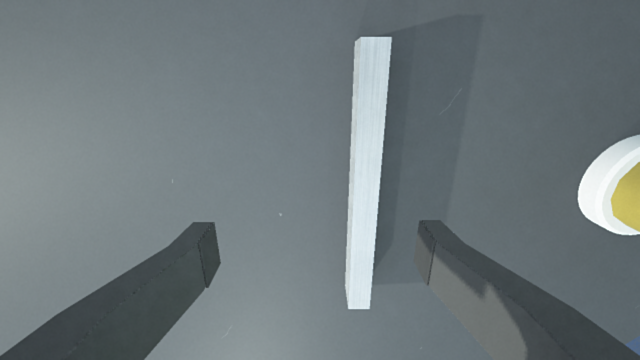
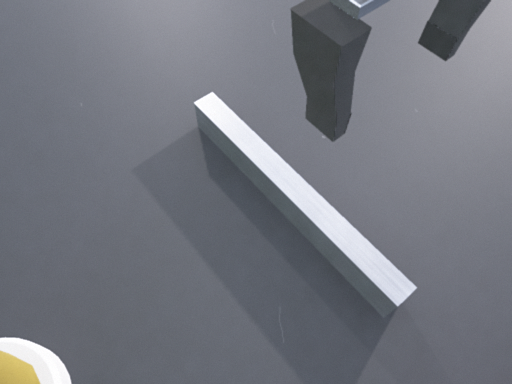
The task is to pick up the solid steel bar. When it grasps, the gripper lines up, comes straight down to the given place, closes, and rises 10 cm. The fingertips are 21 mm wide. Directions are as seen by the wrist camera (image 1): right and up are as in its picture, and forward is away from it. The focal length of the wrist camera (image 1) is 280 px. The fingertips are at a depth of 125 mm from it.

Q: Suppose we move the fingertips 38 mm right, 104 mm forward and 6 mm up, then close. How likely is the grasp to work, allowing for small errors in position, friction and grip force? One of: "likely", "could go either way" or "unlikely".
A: could go either way

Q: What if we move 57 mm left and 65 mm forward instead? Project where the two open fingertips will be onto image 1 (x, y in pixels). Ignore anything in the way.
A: (168, 221) and (298, 220)

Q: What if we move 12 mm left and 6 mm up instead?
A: (189, 230) and (388, 228)

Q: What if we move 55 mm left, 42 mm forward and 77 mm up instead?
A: (149, 97) and (298, 96)

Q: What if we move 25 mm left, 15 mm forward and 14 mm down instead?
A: (178, 263) and (356, 262)

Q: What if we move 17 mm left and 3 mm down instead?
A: (178, 249) and (377, 247)

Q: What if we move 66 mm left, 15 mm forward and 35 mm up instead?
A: (96, 164) and (273, 163)

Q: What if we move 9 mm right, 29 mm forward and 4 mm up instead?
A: (254, 224) and (414, 222)

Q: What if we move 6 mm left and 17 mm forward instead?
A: (218, 235) and (393, 233)
